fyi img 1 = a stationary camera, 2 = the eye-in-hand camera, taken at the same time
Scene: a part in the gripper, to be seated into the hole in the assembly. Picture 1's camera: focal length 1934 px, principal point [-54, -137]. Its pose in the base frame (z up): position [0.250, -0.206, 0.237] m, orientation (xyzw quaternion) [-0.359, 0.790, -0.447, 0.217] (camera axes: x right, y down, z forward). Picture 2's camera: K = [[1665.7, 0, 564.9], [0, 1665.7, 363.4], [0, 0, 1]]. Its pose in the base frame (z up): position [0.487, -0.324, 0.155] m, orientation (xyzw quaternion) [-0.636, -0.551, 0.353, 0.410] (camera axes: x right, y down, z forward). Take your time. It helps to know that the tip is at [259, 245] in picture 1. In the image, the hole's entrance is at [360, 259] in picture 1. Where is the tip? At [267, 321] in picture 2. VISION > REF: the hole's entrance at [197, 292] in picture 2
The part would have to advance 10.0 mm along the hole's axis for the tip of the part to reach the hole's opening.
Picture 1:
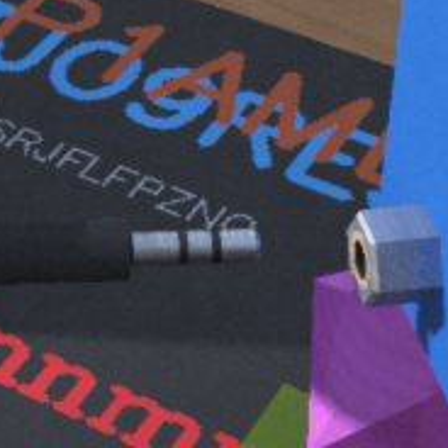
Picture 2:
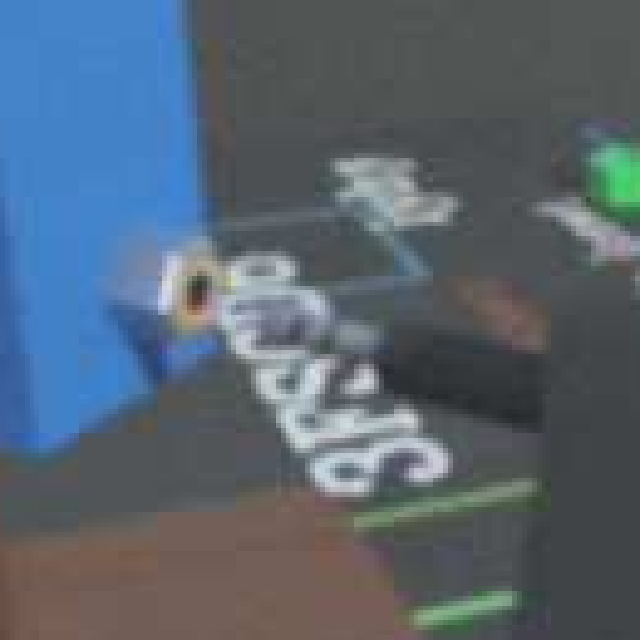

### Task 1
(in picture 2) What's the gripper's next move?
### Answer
Swing the part's tail end 3° toward the top of the picture and 5° further from the camera, pivoting on its tip. Move the part 1.3 mm toward the top of the picture and 3.1 mm further from the camera. Then slide it straight in.
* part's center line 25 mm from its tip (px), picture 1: [23, 252]
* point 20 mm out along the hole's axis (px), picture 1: [173, 278]
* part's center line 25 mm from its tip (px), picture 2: [504, 384]
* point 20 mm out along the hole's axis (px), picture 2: [384, 329]
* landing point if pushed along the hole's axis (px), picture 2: [175, 302]
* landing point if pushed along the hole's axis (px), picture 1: [350, 236]
